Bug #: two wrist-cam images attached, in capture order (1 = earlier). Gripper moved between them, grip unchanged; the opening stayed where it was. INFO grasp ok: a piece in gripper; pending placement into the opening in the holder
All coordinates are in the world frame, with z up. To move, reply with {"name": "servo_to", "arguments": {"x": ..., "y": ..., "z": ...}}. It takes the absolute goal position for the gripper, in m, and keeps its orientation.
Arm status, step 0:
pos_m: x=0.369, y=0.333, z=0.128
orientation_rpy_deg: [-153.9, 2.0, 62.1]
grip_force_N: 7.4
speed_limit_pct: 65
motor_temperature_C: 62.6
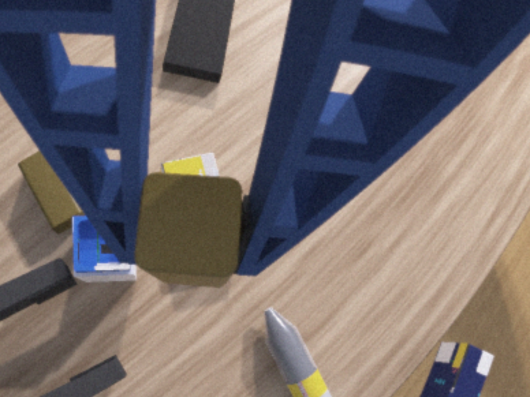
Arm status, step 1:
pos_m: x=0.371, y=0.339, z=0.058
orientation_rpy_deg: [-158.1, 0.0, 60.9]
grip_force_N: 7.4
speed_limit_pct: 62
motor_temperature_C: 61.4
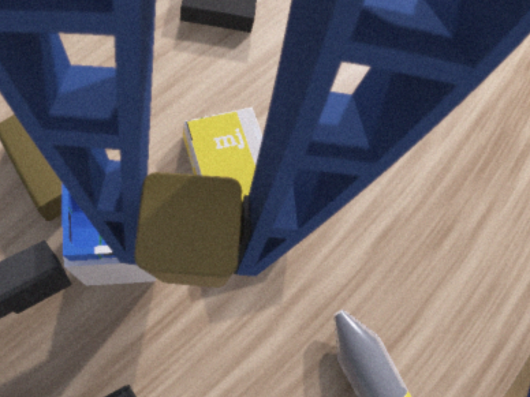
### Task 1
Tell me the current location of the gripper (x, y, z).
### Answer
x=0.371, y=0.339, z=0.058
